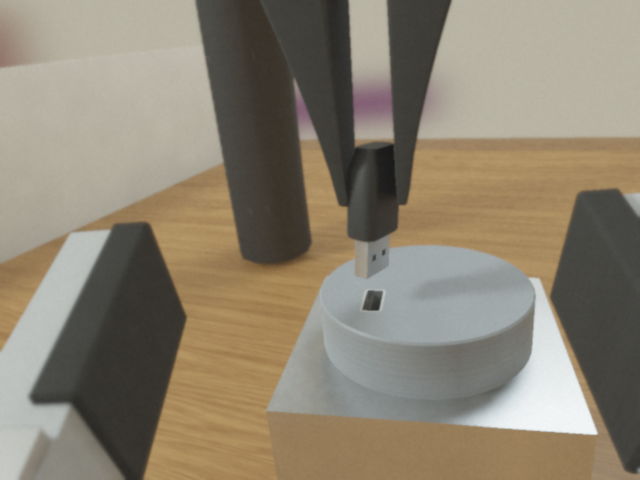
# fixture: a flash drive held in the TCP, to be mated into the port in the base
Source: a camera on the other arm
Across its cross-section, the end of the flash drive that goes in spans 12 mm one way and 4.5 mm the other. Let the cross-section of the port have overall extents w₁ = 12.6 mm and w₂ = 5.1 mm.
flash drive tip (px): (372, 271)
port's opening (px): (373, 300)
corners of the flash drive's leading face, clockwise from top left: (354, 276), (376, 263), (389, 266), (367, 280)
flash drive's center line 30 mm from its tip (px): (374, 171)
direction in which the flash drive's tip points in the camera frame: [0.01, 0.94, 0.35]
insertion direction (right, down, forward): [0.09, 0.92, 0.37]
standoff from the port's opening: 8.9 mm
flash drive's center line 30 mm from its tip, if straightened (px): (365, 172)
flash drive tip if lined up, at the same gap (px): (371, 273)
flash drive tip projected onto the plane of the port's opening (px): (373, 297)

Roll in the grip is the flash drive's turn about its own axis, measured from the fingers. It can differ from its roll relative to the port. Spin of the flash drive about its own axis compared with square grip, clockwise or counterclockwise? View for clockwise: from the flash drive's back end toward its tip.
clockwise

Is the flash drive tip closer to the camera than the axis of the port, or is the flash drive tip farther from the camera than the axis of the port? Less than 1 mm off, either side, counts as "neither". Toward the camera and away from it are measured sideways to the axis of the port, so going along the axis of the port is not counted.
farther

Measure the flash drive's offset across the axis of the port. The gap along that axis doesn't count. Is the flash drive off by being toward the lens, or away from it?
Away from the lens, 1.5 mm.

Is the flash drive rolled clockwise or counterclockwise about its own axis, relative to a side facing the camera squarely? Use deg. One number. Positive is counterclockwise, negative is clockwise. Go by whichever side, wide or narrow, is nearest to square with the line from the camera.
-32

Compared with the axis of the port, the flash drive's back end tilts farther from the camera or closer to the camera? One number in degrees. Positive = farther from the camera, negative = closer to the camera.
2

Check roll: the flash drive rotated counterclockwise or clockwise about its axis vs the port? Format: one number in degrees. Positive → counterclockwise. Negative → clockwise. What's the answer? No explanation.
-26

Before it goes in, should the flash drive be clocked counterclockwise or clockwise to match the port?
counterclockwise

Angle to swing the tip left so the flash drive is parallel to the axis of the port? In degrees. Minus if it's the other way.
-5
